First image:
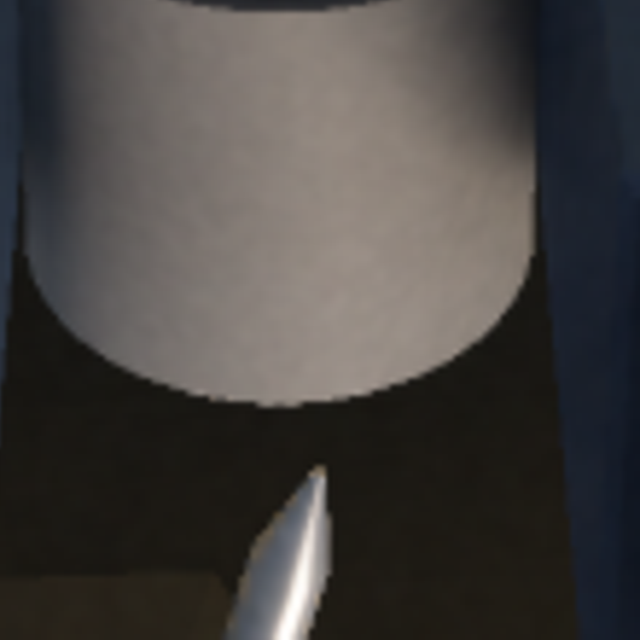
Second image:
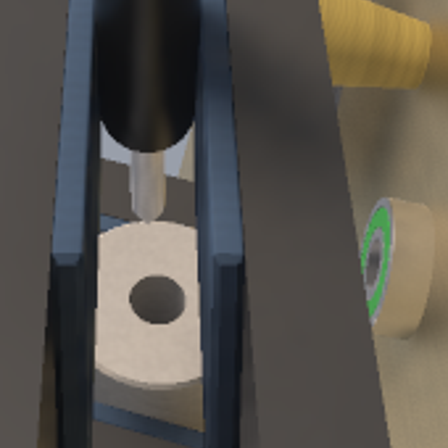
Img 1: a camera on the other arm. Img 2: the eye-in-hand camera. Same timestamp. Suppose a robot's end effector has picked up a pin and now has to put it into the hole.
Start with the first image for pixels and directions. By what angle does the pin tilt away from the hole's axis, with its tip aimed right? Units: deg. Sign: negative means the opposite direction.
14
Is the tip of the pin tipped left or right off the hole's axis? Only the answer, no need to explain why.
right
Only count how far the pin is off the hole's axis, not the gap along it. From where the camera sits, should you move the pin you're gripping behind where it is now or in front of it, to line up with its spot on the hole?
Behind
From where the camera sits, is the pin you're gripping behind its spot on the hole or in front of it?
In front
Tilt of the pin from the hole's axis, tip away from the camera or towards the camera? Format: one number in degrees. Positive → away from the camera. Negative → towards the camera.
0
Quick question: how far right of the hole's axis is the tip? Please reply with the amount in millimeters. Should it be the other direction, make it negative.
1.6
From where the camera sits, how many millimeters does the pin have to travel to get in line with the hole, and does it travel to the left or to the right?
1.6 mm, to the left
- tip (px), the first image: (320, 471)
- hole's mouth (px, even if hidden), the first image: (279, 233)
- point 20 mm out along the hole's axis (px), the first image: (279, 629)
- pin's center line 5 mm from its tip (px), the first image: (288, 566)
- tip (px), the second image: (147, 222)
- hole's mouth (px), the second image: (157, 299)
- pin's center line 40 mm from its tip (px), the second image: (147, 28)
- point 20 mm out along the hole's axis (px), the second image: (170, 176)
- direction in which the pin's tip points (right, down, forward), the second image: [0.02, 0.58, 0.81]
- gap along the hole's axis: 9.9 mm
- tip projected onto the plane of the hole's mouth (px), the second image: (142, 281)
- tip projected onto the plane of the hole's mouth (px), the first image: (321, 268)
